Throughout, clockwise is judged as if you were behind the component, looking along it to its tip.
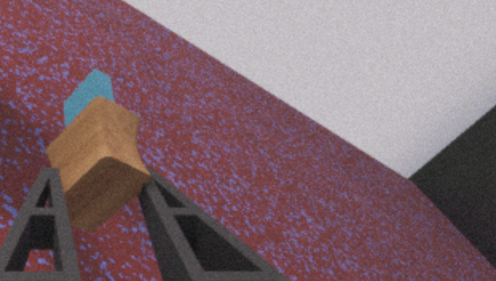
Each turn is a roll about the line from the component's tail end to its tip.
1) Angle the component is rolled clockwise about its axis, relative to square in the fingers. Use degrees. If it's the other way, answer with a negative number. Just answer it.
32

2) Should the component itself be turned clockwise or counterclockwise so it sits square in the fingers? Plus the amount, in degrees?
counterclockwise, 32 degrees

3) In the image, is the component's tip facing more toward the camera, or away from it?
away
